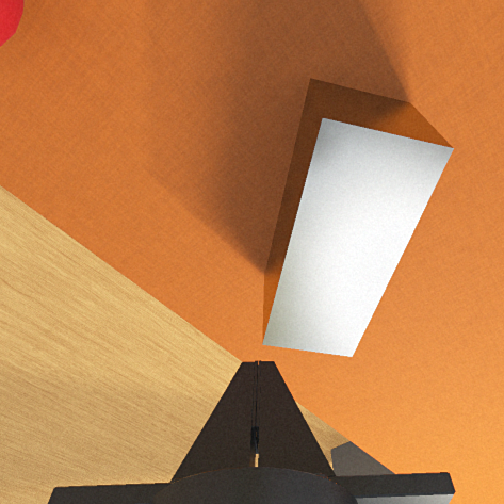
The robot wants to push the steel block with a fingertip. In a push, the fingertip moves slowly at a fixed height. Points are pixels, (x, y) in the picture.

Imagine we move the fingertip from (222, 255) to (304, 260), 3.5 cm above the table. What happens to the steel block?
It slides, and turns counterclockwise by about 25° (seen from above).
